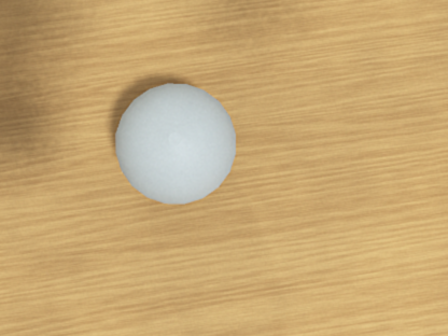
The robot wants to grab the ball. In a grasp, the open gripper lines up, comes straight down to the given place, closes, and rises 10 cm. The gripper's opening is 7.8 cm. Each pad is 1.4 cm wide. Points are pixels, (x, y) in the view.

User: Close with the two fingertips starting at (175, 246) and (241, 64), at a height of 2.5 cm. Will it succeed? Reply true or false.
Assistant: true
